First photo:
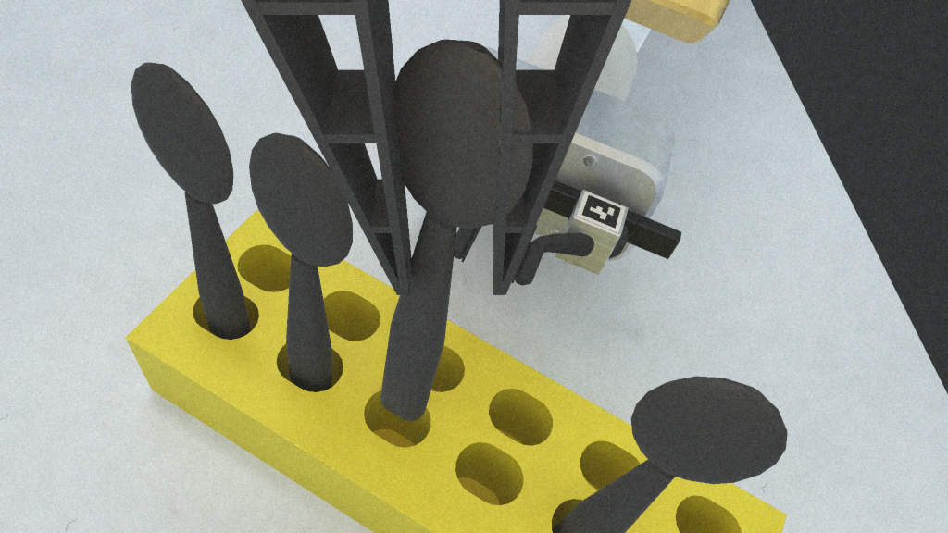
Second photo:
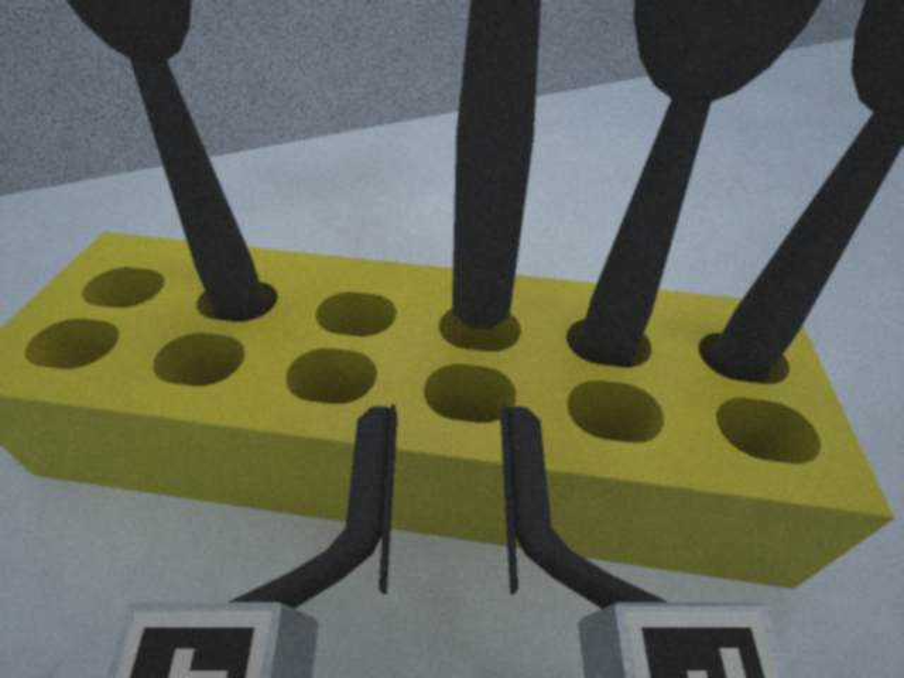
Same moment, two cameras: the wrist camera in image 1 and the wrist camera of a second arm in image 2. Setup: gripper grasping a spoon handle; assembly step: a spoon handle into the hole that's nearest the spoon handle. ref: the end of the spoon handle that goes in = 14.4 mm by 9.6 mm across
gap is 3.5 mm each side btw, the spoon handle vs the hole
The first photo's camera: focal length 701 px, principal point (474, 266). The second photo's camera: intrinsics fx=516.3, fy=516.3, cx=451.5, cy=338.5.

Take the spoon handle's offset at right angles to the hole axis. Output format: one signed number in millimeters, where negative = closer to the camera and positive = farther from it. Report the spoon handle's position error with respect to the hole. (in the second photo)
-2

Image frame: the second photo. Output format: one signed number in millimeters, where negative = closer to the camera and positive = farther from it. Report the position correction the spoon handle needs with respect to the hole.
2

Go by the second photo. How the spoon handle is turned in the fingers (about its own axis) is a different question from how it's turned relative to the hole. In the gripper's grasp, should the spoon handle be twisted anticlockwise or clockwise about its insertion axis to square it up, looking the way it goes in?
Anticlockwise

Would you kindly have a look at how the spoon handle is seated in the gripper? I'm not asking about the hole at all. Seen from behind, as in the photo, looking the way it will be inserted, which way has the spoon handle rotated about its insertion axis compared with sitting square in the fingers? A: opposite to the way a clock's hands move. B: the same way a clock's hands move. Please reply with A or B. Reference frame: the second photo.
B

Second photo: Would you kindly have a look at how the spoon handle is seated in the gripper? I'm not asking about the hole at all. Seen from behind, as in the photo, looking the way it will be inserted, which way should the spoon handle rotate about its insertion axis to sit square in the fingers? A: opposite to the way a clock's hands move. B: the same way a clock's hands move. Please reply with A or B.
A
